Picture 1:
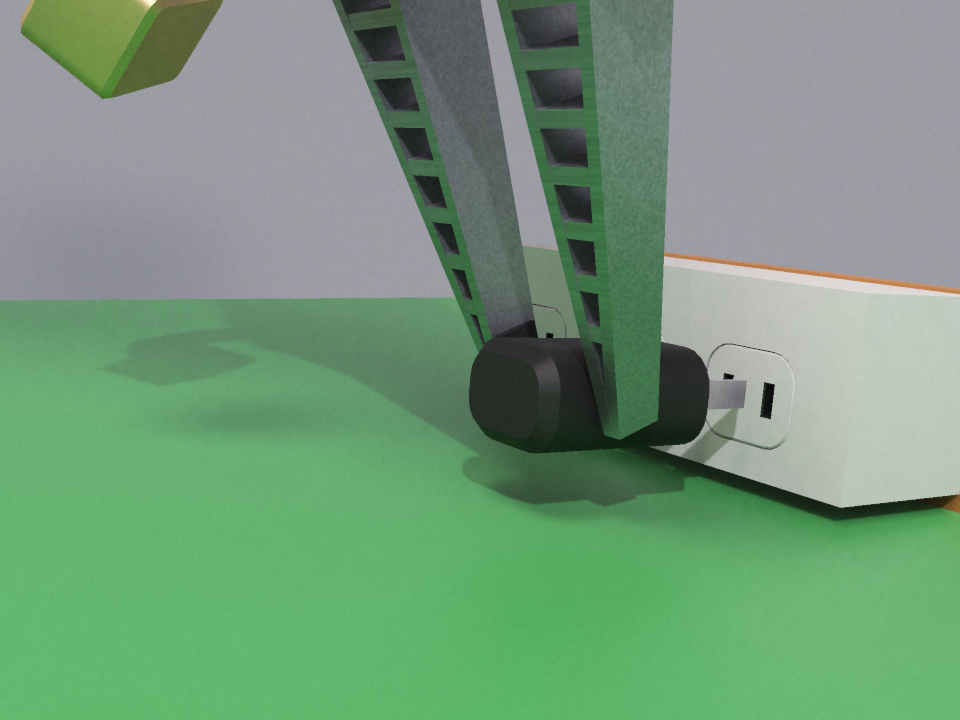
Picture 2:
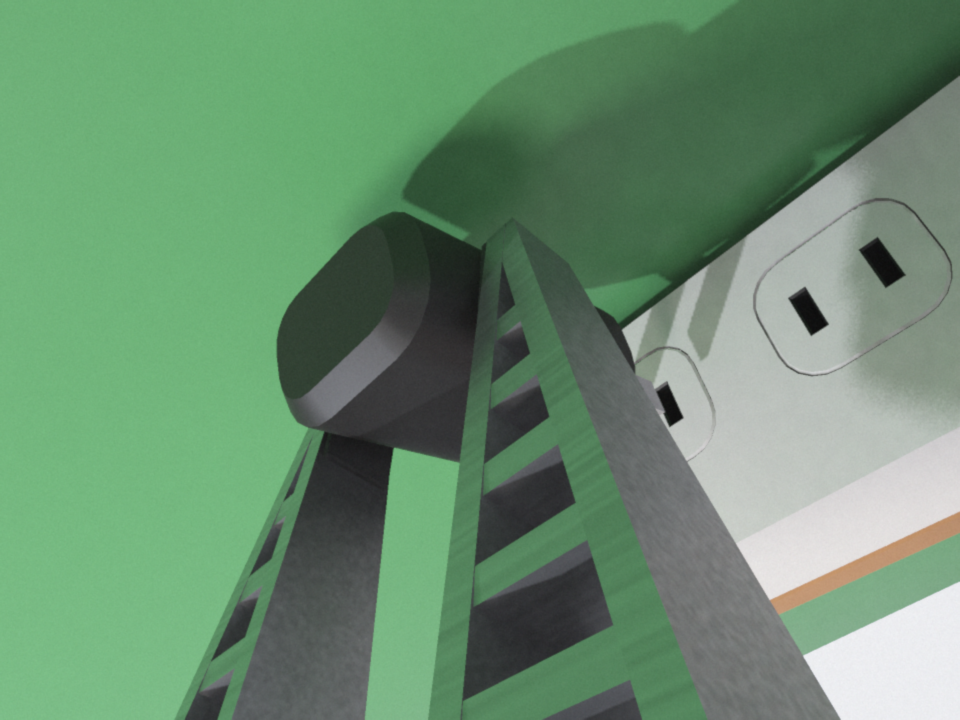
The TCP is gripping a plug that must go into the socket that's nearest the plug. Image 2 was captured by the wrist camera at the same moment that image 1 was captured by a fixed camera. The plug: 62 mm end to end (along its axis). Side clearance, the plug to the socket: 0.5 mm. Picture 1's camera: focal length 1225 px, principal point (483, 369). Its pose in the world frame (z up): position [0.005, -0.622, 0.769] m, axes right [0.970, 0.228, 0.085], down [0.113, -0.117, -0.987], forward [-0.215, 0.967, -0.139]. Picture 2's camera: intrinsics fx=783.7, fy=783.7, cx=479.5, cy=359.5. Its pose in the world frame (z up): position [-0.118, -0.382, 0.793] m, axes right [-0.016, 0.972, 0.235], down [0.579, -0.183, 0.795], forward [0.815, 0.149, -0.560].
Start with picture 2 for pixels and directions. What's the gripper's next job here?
Move the plug 1.9 mm to the far side. Then push it straight in.
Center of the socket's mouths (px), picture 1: (746, 395)
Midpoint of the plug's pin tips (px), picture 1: (723, 388)
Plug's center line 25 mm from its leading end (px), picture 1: (641, 390)
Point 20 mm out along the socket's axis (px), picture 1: (683, 397)
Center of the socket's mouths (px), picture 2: (640, 422)
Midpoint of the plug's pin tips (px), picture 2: (627, 418)
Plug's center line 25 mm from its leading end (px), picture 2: (532, 384)
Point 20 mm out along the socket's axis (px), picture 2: (571, 397)
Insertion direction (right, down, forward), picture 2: [0.71, 0.26, 0.66]
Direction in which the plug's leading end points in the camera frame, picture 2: [0.71, 0.26, 0.66]
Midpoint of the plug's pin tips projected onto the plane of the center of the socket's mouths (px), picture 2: (648, 426)
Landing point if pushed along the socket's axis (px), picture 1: (743, 388)
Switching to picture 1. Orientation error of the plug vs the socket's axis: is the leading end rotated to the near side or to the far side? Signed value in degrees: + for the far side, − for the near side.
0
